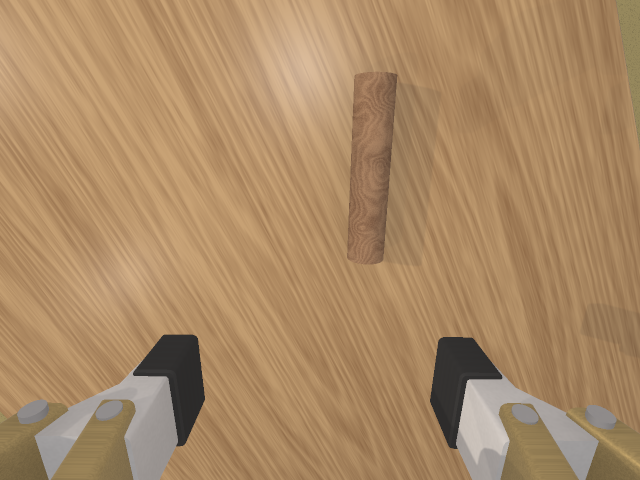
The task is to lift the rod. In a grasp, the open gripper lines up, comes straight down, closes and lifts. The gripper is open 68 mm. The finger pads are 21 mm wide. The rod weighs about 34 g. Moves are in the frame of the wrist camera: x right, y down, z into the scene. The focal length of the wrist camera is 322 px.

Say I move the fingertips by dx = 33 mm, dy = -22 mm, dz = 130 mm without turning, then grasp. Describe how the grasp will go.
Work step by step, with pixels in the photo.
Open fingertips: (317, 263) and (415, 264)
Their height above the table: 13 mm
Way in: clear.
The fingers overlap it by 12 mm from their tips.
Width at the pads: 24 mm
Once gripped, the pads press on it about 5° from head-on.
Weight: about 34 g
Center of mass: (369, 174), 56 mm horizontally from the middle of where it's gripped
The pads can hold that.
Answer: It's held firmly, and lifts cleanly.

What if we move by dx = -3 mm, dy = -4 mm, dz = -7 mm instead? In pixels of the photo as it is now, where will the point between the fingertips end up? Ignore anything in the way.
(307, 365)

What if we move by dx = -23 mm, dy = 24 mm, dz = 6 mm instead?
(245, 438)
